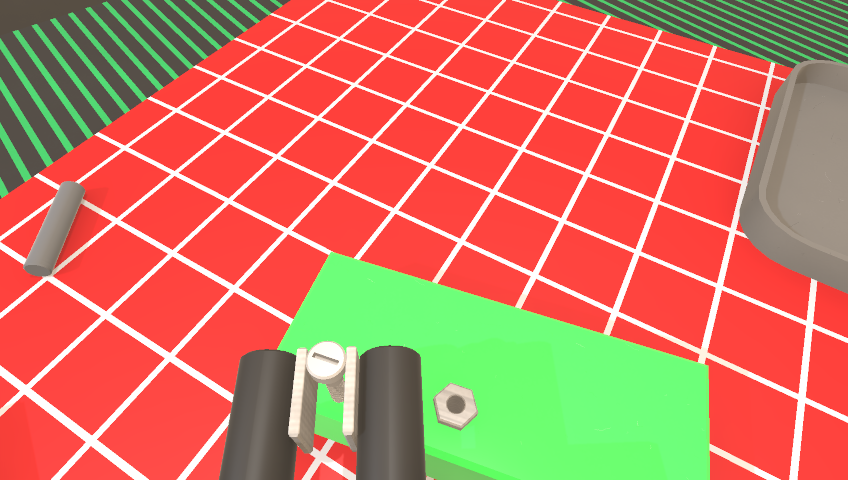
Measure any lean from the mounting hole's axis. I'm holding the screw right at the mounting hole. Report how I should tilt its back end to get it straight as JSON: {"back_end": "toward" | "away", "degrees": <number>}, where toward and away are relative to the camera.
{"back_end": "away", "degrees": 2}
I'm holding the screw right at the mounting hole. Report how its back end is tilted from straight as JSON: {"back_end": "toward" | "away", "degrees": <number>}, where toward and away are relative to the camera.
{"back_end": "toward", "degrees": 2}
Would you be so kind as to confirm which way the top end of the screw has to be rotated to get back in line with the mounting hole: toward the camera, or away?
Away
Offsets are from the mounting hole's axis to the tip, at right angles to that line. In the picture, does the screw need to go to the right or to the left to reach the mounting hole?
It needs to go to the right.
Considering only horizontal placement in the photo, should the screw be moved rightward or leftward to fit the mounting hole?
It should be moved rightward.
